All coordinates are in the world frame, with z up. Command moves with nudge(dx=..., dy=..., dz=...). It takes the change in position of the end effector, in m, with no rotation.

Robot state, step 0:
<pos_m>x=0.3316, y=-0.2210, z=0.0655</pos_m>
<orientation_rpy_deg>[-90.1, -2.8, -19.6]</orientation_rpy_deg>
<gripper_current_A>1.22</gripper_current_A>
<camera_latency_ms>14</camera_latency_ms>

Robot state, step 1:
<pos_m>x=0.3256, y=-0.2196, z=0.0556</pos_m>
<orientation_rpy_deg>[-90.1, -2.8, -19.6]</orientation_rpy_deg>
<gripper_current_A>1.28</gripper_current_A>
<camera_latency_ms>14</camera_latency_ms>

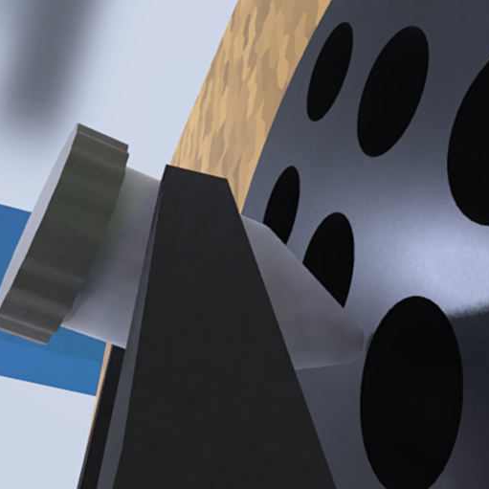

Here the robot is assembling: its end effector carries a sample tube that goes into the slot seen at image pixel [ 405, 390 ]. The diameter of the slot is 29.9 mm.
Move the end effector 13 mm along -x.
nudge(dx=-0.0130, dy=0.0000, dz=0.0000)
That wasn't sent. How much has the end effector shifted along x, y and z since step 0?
x=-0.0060, y=0.0014, z=-0.0099
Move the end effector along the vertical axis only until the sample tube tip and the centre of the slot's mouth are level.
nudge(dx=0.0000, dy=0.0000, dz=-0.0025)
